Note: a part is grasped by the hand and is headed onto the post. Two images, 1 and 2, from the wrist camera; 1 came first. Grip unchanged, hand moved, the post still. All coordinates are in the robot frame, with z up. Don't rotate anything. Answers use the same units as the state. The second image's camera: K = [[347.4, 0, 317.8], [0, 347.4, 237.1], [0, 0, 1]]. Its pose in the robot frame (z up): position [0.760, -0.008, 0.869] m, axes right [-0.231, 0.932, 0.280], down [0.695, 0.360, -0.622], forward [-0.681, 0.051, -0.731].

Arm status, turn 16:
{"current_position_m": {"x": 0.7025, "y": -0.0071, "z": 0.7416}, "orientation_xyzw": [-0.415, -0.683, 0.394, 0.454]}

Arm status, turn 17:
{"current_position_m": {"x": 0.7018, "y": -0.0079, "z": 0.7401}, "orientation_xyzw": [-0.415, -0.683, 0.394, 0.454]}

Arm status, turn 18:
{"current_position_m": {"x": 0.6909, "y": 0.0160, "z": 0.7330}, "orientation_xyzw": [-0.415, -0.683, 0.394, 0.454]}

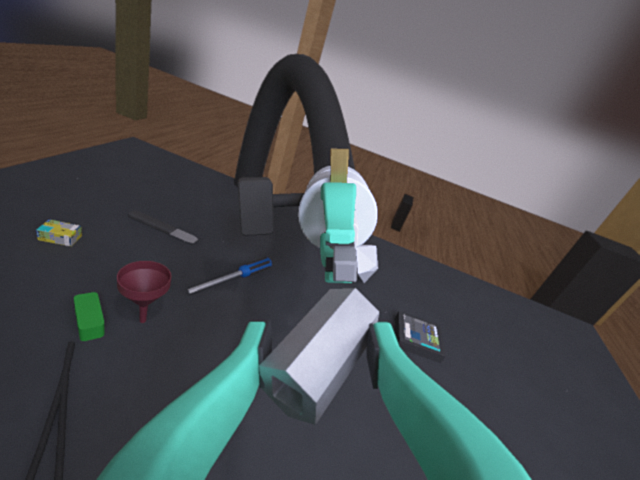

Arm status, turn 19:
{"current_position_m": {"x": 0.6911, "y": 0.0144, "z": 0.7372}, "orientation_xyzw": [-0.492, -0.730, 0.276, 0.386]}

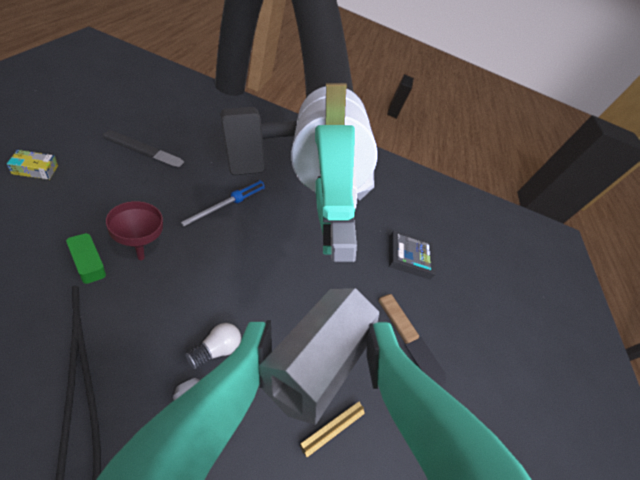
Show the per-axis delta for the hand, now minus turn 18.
{"x": 0.0002, "y": -0.0016, "z": 0.0042}
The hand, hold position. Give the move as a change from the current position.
{"x": 0.0000, "y": 0.0000, "z": 0.0000}
